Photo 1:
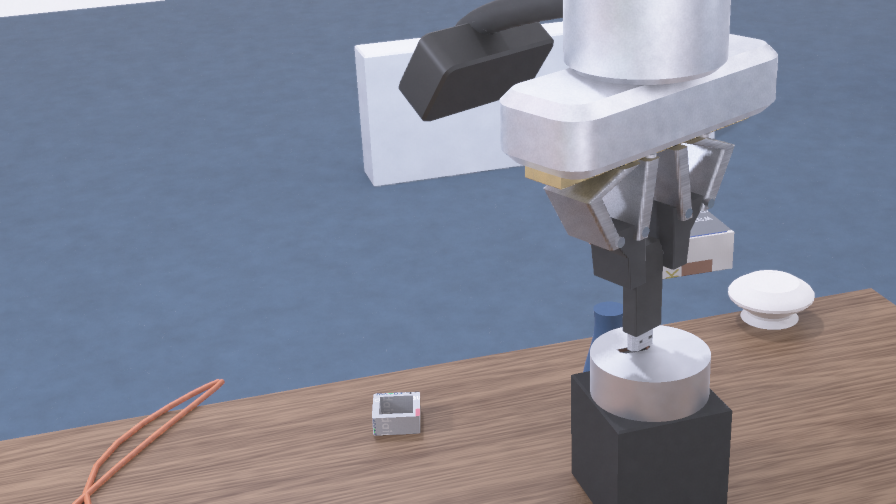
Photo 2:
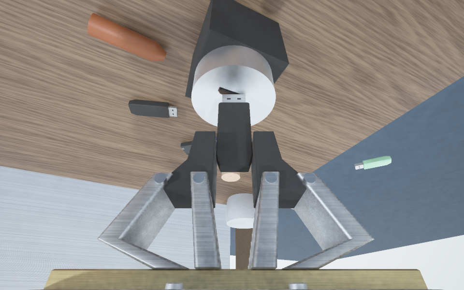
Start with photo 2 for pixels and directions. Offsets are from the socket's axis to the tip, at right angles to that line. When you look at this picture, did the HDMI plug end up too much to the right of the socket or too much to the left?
right

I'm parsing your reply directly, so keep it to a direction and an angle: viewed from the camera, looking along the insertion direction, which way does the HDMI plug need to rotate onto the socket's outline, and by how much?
clockwise 24°

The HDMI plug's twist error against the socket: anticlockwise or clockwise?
The twist error is anticlockwise.

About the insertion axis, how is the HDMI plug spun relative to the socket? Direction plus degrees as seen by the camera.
CCW 24°

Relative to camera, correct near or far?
Near
